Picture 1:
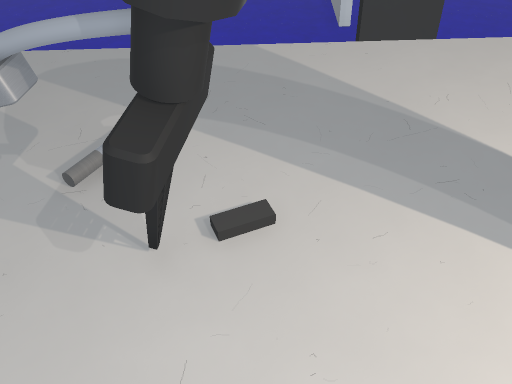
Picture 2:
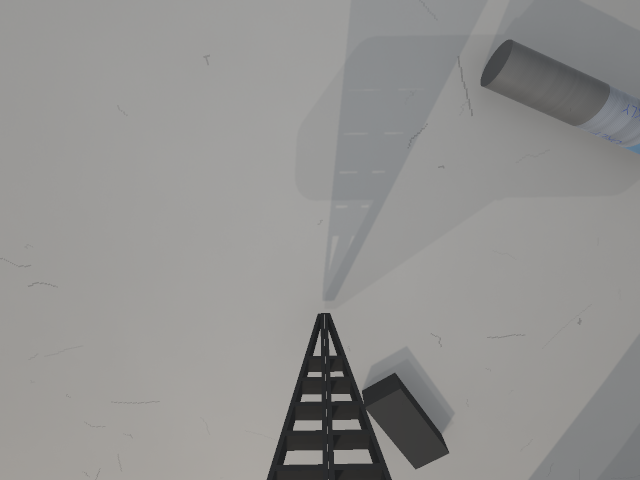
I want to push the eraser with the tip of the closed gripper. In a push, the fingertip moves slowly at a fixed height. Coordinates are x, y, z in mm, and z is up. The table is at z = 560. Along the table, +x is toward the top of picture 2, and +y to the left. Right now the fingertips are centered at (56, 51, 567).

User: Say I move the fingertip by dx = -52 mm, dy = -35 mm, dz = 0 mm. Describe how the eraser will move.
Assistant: It slides along with almost no turn.

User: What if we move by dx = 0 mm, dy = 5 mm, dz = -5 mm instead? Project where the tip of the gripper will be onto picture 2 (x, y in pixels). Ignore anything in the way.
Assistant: (312, 313)

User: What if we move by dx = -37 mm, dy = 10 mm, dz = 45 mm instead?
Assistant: (298, 471)
